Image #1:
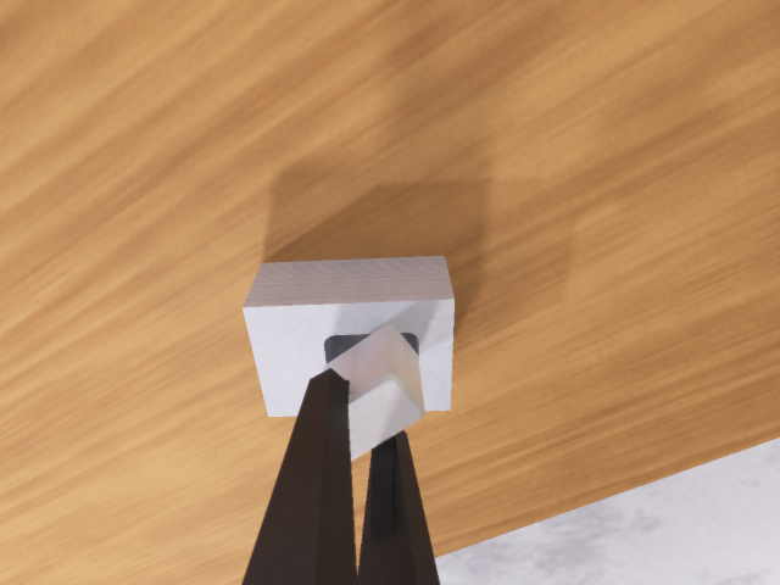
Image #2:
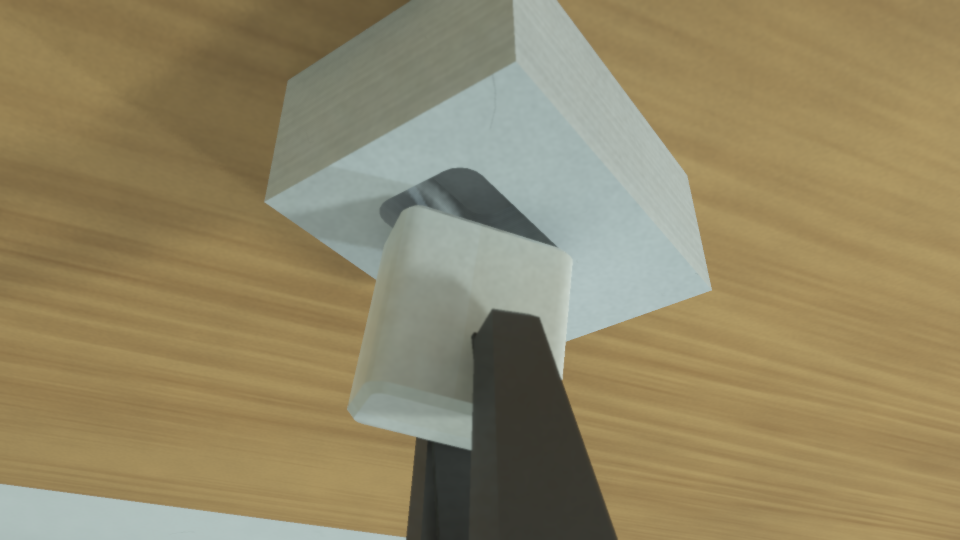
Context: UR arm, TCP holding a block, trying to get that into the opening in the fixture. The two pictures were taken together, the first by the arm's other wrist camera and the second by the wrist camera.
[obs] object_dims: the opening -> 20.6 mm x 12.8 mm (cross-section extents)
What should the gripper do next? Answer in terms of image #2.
Swing the block's rear end 8° right and 6° closer to the camera, pivoting on its leading end. Roll it 34° clockwise, as seen from its rear end. Then slide it straight in.

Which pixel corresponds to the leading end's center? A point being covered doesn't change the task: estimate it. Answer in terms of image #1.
x=370, y=362

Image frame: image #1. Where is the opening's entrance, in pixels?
x=372, y=357

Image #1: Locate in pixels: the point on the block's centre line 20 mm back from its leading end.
x=367, y=419

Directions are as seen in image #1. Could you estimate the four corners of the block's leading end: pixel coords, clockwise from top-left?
x=324, y=368, x=389, y=324, x=416, y=357, x=352, y=398

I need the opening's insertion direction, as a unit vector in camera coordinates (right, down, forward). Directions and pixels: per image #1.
[-0.01, -0.53, 0.85]

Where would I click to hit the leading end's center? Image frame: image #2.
x=477, y=248

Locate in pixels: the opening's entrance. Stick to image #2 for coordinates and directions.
x=474, y=235

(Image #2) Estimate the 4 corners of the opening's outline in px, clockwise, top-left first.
x=368, y=209, x=465, y=159, x=571, y=260, x=481, y=296

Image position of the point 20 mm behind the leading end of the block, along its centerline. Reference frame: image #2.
x=450, y=421

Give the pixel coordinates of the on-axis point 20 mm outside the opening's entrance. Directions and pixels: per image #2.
x=475, y=399

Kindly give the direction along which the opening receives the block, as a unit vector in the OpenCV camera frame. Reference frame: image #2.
[-0.01, -0.81, 0.58]

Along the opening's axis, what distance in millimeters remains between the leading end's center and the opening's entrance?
1.6 mm

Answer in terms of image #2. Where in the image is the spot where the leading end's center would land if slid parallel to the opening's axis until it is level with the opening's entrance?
x=477, y=237

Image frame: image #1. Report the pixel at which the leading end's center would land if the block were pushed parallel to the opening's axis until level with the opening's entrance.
x=370, y=357
